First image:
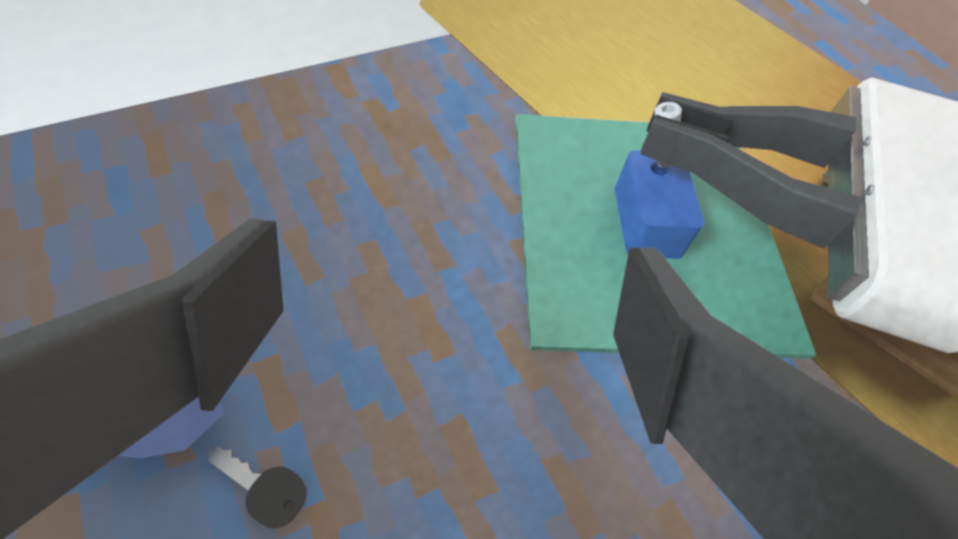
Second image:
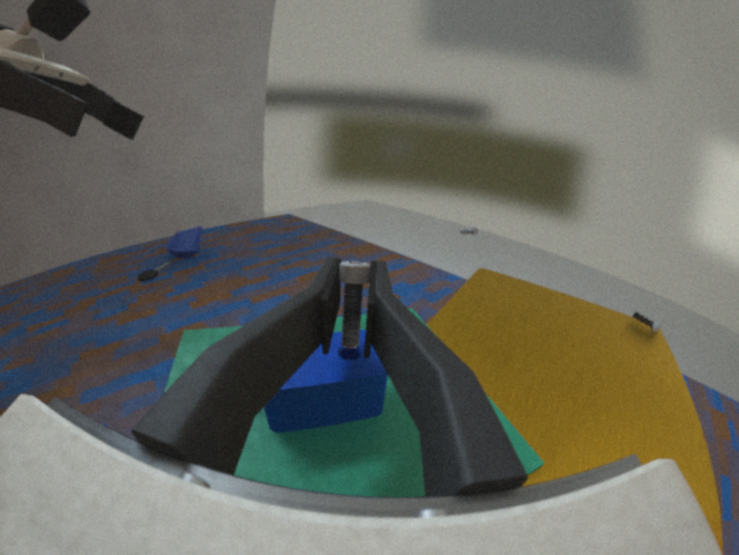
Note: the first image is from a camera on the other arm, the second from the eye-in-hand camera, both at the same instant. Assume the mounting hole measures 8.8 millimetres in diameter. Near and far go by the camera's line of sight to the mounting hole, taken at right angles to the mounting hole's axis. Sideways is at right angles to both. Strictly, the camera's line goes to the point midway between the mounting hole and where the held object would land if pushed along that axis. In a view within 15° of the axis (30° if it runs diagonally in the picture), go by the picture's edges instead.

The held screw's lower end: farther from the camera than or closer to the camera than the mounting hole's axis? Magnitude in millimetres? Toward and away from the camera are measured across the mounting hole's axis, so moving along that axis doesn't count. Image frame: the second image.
closer, 0.7 mm
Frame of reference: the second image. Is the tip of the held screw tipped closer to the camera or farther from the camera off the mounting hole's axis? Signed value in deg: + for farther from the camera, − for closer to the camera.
-16
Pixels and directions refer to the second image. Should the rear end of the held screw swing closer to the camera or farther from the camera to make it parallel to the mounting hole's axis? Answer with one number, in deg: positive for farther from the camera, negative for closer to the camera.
-16
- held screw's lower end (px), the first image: [664, 162]
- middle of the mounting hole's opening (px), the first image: [659, 168]
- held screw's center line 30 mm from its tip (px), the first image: [667, 116]
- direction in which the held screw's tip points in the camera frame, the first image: [0.19, 0.63, 0.76]
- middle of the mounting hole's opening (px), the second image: [349, 352]
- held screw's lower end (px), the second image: [350, 344]
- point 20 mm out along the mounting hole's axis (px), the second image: [351, 313]
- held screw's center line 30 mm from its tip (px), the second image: [354, 274]
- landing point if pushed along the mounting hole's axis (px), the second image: [349, 353]
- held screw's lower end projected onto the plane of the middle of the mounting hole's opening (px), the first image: [661, 169]
